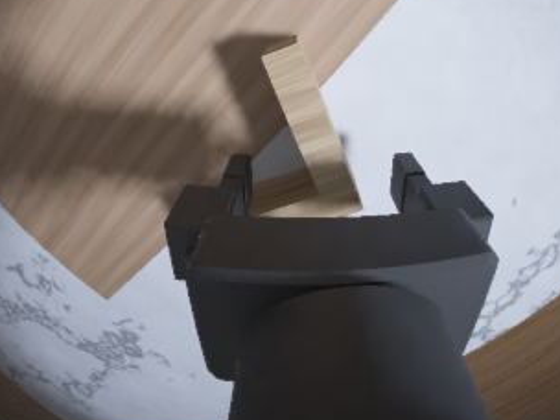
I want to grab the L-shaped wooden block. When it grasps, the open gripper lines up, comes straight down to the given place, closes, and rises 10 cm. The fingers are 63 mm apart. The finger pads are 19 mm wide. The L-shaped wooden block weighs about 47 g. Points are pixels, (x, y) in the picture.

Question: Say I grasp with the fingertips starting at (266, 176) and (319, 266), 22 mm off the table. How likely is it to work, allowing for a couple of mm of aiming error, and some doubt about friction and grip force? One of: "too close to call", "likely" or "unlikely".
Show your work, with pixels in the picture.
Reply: Way in: clear.
The fingers overlap it by 12 mm from their tips.
Width at the pads: 17 mm
Once gripped, the pads press on it head-on.
Weight: about 47 g
Center of mass: (291, 165), 22 mm horizontally from the middle of where it's gripped
The pads can hold that.
Answer: likely
